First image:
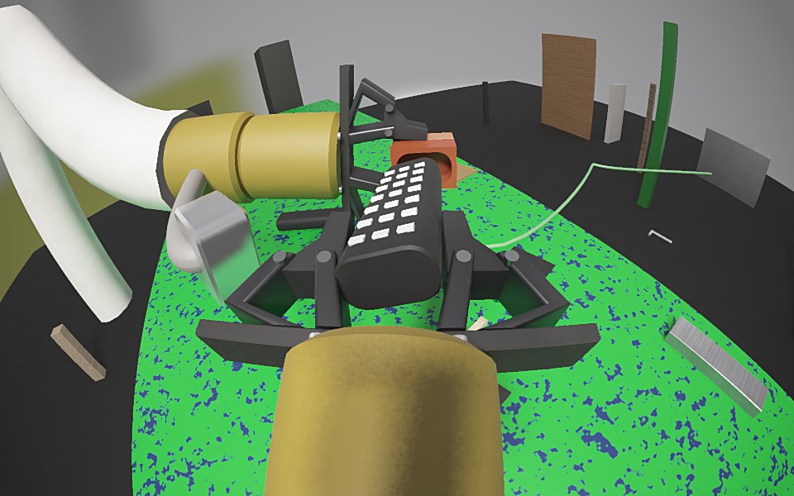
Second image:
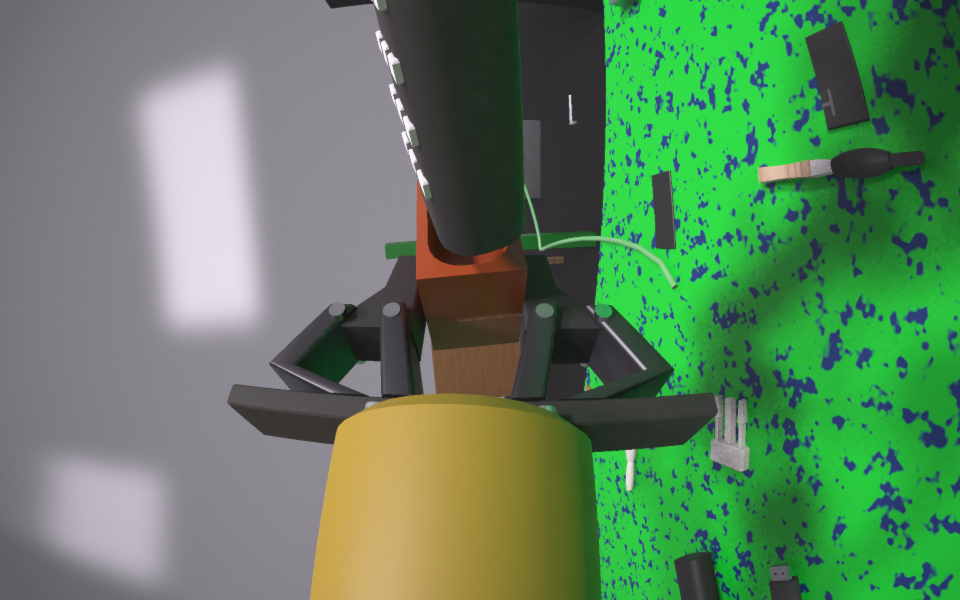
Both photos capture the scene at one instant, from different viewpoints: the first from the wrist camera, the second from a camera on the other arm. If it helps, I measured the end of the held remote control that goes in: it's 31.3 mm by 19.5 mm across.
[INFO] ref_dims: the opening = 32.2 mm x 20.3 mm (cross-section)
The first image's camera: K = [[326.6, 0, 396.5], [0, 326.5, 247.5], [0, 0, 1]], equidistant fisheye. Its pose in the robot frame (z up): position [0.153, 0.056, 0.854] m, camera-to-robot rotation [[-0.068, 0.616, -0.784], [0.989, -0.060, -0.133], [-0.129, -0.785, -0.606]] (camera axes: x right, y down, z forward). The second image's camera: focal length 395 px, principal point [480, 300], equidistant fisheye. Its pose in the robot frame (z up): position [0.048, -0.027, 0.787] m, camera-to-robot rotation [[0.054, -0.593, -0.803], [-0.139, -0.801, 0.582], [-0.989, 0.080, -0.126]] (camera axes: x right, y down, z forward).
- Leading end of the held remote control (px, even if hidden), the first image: [412, 177]
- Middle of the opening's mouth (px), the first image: [424, 169]
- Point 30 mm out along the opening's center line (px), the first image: [424, 189]
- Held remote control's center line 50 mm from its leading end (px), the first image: [403, 212]
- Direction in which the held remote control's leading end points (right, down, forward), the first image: [0.12, -0.49, 0.86]
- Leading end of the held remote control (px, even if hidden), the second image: [470, 207]
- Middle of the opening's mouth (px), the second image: [465, 219]
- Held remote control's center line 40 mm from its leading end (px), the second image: [445, 44]
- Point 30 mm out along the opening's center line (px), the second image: [459, 117]
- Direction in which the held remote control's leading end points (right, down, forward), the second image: [0.09, 0.55, 0.83]
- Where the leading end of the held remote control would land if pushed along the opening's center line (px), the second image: [472, 235]
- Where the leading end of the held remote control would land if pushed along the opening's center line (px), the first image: [413, 171]

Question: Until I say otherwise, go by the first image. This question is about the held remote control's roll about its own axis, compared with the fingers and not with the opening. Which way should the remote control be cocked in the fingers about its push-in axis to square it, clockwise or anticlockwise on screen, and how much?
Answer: clockwise, 16°

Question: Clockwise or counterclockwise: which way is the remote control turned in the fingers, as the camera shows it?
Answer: counterclockwise

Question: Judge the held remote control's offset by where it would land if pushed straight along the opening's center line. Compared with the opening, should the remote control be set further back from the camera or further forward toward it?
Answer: Further forward

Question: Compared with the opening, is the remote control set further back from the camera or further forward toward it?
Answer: Further back

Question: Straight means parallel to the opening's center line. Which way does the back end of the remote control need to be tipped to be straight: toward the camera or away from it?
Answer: The back end needs to be tipped away from the camera.

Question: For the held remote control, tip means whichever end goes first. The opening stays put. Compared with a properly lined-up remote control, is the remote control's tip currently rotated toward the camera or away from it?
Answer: The tip is rotated 4° away from the camera.

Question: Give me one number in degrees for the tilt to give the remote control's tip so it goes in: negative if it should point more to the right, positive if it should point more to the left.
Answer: +3°

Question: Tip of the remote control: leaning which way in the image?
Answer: Right

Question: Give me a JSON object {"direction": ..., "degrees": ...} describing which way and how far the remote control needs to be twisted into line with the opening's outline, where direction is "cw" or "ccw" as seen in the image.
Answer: {"direction": "cw", "degrees": 13}

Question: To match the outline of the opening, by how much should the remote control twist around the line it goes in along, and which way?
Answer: Clockwise, 13°.

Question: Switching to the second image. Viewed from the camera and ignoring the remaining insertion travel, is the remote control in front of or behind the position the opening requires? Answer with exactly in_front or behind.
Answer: in_front
